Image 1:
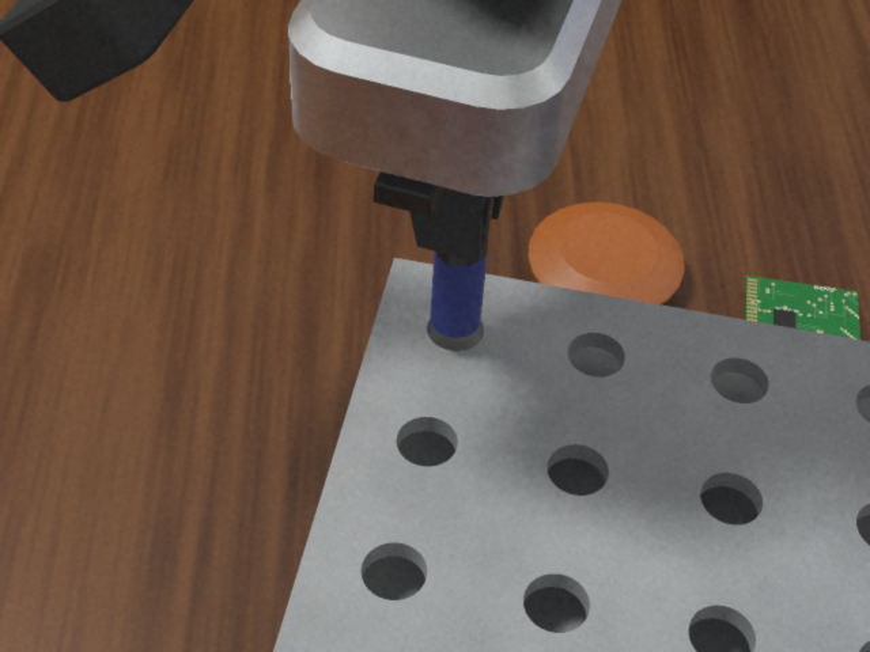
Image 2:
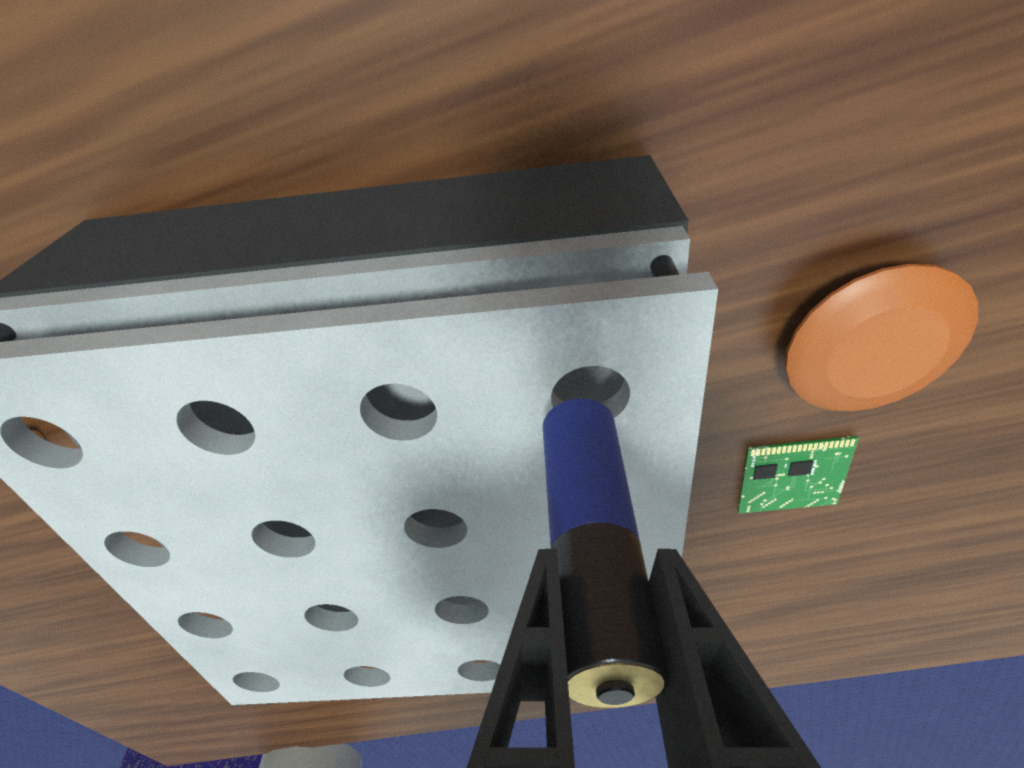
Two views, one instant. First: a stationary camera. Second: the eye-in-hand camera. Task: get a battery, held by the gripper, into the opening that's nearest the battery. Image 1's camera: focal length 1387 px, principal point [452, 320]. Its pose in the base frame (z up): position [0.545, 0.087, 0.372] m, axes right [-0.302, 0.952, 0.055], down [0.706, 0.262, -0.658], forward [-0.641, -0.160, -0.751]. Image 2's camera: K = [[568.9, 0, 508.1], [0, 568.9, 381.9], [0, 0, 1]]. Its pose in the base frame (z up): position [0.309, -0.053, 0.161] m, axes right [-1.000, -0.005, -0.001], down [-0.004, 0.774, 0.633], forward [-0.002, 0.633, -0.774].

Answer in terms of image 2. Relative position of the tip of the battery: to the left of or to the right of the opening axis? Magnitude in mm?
3.3 mm left

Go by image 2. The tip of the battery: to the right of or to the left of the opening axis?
Left

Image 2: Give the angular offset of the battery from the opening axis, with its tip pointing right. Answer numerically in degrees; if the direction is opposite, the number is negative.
-0.1
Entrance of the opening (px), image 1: [455, 329]
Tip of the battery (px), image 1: [455, 319]
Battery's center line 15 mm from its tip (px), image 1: [458, 283]
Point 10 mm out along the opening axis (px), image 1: [457, 305]
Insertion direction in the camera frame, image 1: [-0.05, 0.66, 0.75]
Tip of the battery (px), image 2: [578, 424]
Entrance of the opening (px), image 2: [590, 397]
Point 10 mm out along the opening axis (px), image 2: [595, 430]
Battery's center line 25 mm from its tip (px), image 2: [592, 528]
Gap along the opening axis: 7.8 mm
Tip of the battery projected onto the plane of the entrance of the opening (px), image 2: [574, 398]
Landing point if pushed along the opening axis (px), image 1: [453, 337]

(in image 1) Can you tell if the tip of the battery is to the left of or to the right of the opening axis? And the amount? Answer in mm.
0.3 mm left

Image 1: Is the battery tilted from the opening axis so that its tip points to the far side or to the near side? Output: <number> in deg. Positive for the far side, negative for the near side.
-0.1
